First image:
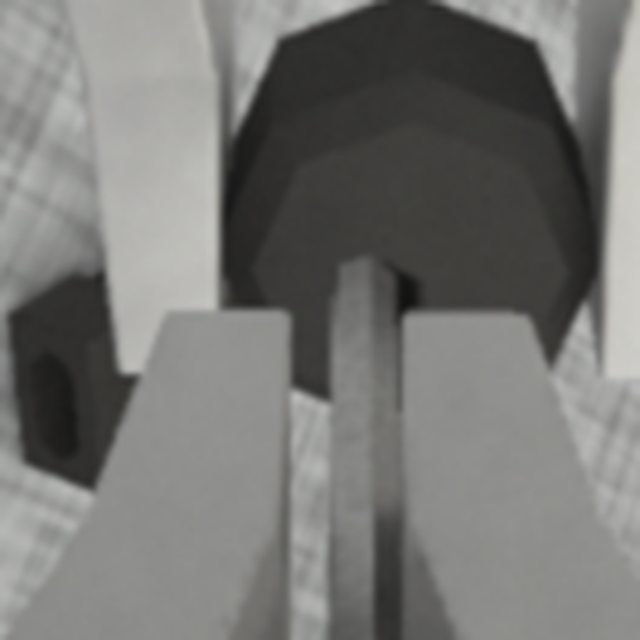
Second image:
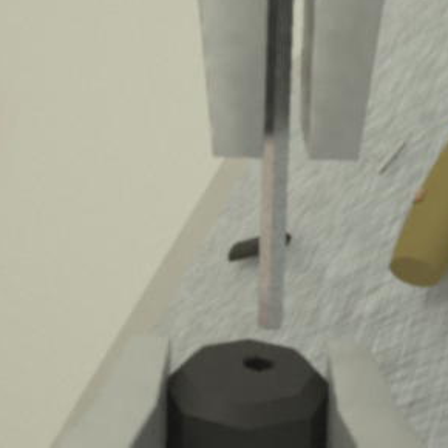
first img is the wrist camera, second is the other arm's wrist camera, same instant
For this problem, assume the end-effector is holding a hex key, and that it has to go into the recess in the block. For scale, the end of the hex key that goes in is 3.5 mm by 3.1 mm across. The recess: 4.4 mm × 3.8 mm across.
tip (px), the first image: (364, 283)
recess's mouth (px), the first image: (384, 301)
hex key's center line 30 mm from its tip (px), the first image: (365, 581)
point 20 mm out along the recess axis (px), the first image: (387, 477)
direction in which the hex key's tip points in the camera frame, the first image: [0.01, -0.21, 0.98]
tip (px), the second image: (270, 324)
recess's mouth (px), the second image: (259, 362)
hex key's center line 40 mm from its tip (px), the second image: (279, 16)
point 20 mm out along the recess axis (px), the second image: (263, 222)
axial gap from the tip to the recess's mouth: 7.8 mm
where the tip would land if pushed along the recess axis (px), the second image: (268, 380)
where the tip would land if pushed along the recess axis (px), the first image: (363, 223)
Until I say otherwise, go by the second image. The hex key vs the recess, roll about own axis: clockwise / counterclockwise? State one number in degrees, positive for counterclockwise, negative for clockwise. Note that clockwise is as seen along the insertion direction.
-9.8
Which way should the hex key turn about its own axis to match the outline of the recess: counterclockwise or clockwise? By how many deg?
counterclockwise, 9.8°
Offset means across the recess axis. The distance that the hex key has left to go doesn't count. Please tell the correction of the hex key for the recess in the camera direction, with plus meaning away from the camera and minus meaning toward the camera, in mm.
+4.8 mm
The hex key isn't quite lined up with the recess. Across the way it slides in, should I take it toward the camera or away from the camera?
away
